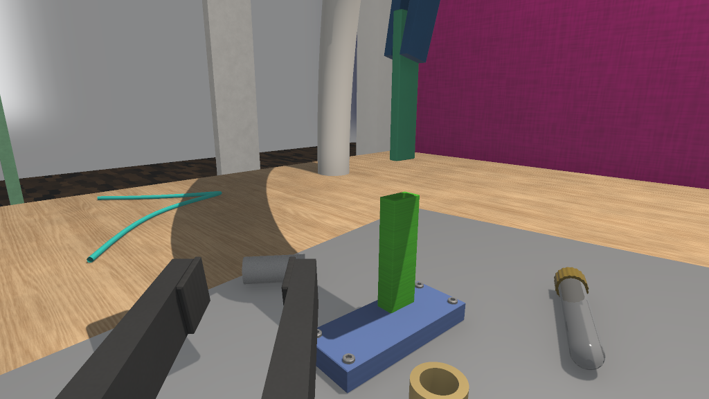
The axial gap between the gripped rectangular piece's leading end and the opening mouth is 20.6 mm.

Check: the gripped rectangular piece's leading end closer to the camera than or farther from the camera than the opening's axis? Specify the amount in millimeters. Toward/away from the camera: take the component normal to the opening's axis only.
Can't tell exactly from this view: somewhere between 7.0 mm closer and 3.0 mm farther. A closer look or another angle would help.
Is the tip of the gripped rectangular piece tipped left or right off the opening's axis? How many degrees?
0 degrees
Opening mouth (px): (400, 196)
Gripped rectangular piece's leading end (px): (402, 159)
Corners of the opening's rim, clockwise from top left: (384, 197), (405, 192), (415, 195), (394, 200)
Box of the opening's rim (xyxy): [384, 192, 415, 200]
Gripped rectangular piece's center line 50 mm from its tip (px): (405, 61)
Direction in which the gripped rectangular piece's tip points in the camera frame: [0.00, 0.97, 0.26]
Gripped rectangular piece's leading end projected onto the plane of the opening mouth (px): (400, 196)
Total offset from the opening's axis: 0.8 mm
